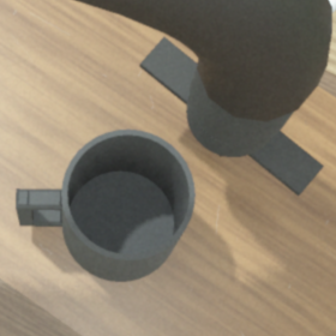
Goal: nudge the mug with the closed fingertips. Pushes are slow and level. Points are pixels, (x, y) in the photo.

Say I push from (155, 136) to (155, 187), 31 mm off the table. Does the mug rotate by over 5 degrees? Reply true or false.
true
